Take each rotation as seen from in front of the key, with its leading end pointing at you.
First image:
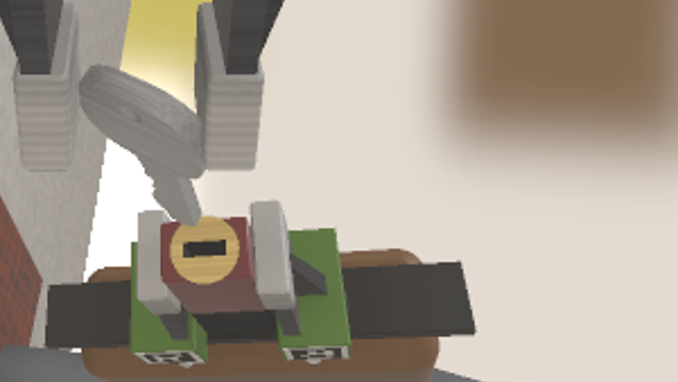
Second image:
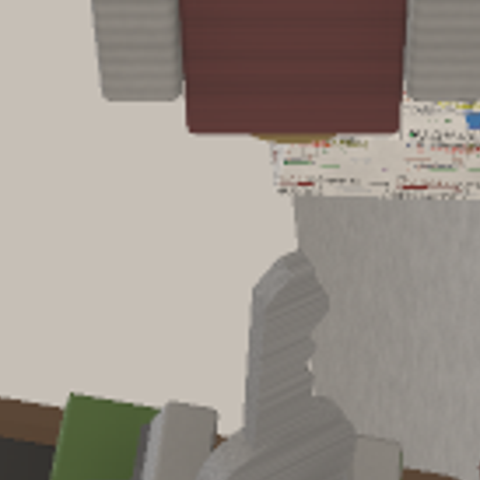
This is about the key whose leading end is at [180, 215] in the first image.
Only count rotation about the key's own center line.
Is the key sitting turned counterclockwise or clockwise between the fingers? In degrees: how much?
Counterclockwise, 32°
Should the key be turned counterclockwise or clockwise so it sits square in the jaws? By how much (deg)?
Clockwise, 32°
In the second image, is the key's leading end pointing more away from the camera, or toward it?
Toward
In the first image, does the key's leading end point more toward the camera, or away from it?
Away
